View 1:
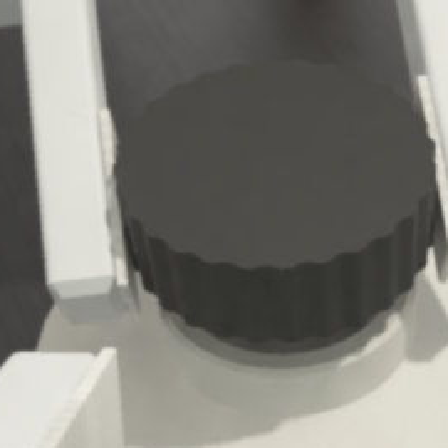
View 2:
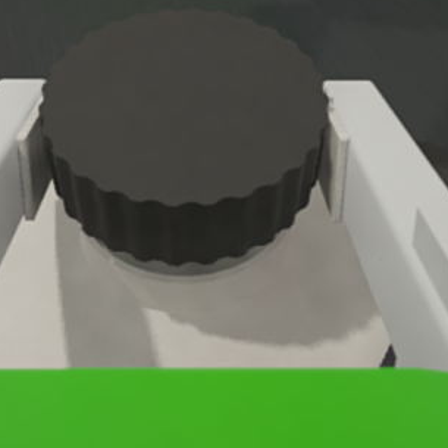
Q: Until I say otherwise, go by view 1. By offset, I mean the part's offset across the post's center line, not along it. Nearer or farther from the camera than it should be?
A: farther

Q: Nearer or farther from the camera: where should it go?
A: nearer

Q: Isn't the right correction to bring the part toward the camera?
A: Yes
